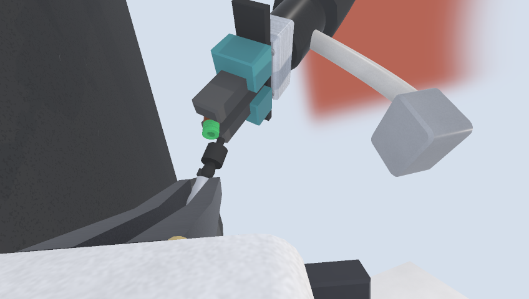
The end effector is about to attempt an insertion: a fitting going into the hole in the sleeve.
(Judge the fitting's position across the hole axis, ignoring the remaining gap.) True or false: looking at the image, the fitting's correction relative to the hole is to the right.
False
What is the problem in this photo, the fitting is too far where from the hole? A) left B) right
B
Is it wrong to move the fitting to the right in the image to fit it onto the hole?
Yes
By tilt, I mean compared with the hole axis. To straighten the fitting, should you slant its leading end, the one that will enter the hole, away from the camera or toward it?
away
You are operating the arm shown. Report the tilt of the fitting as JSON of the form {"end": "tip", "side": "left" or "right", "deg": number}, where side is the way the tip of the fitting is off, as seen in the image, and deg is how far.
{"end": "tip", "side": "right", "deg": 17}
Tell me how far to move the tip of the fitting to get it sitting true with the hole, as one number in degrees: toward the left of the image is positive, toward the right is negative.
17°
